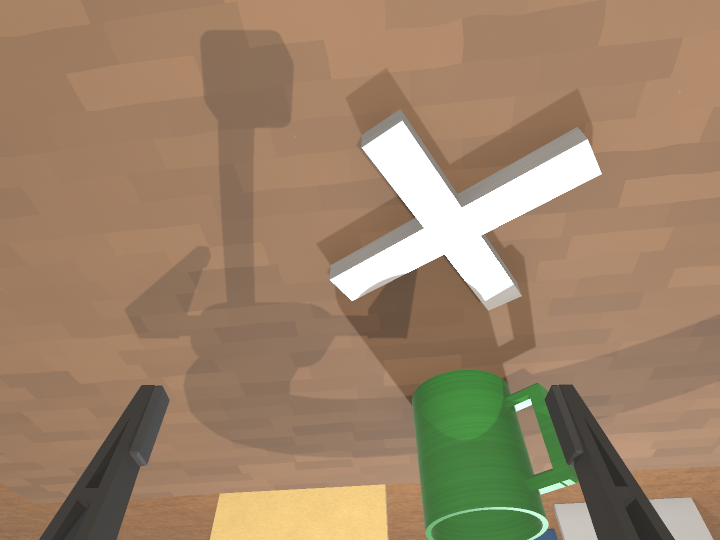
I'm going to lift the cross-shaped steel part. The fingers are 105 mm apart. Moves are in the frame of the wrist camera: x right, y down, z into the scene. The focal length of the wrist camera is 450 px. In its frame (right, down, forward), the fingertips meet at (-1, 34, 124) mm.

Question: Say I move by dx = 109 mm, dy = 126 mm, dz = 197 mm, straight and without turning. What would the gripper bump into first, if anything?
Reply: The mug

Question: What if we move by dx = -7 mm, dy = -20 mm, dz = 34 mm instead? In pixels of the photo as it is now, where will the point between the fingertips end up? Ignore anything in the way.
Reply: (338, 307)

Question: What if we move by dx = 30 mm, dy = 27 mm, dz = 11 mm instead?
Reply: (457, 471)
